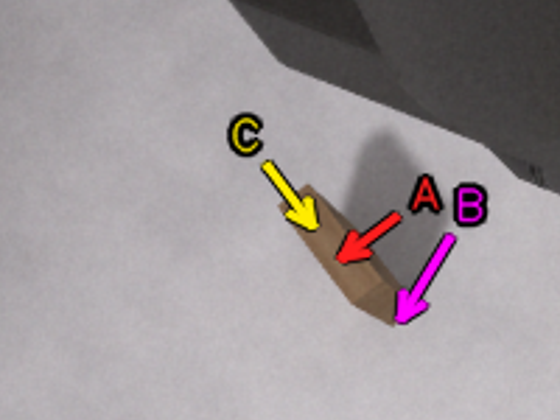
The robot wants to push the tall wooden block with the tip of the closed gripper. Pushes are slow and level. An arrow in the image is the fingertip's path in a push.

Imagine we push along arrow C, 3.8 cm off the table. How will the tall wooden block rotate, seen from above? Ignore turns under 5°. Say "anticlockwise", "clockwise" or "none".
none
